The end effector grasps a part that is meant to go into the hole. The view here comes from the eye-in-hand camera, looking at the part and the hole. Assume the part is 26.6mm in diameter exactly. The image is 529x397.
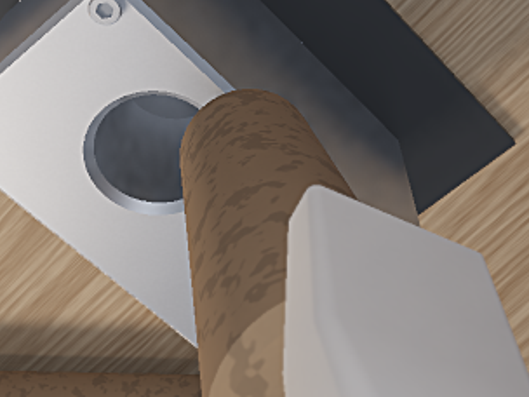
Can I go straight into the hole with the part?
Not yet. Tilt the part's back end 5° left and 16° away from the camera, pivoting on its leading end. Shift the part 18 mm left and 10 mm away from the camera. Then push it straight in.
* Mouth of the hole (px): [156, 154]
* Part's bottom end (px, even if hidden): [246, 151]
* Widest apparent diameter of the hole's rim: 129 px
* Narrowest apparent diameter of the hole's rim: 108 px
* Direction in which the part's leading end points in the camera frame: [-0.18, -0.10, 0.98]
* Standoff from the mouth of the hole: 11 mm
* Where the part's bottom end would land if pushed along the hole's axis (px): [247, 124]
